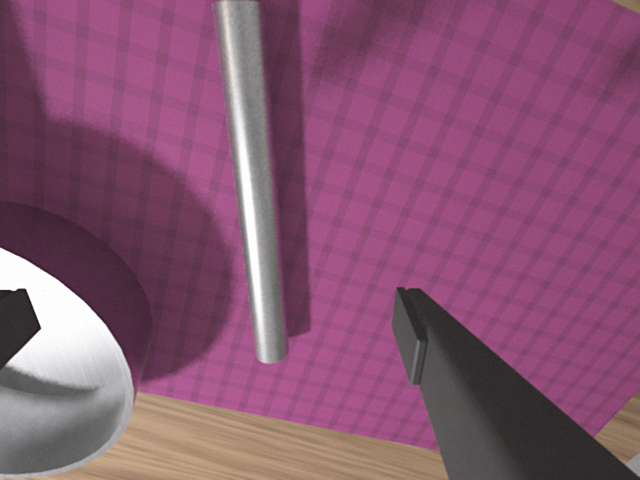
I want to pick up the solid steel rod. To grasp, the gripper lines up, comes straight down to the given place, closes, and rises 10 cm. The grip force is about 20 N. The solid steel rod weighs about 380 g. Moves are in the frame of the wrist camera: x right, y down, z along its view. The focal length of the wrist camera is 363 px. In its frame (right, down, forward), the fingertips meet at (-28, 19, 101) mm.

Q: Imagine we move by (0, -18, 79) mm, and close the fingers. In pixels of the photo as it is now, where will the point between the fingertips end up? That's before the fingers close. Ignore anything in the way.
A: (262, 240)

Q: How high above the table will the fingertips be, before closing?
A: 7 mm

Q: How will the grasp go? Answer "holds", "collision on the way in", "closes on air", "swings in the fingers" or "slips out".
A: holds
